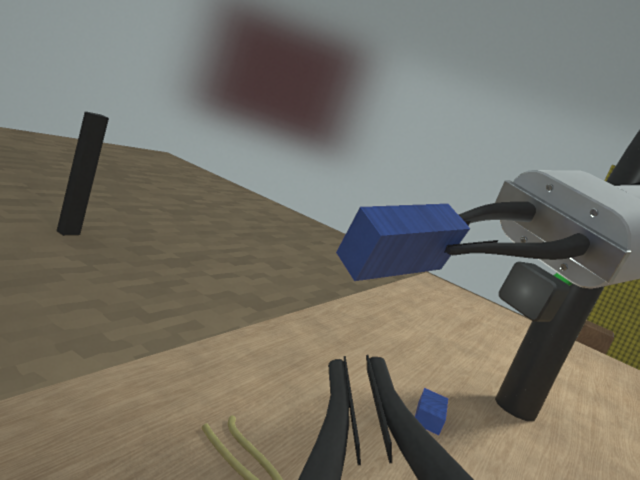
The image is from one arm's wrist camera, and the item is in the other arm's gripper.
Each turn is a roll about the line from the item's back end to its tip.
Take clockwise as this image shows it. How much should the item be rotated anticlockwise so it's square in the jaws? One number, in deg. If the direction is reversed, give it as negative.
13

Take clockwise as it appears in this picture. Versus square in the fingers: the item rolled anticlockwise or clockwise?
Clockwise
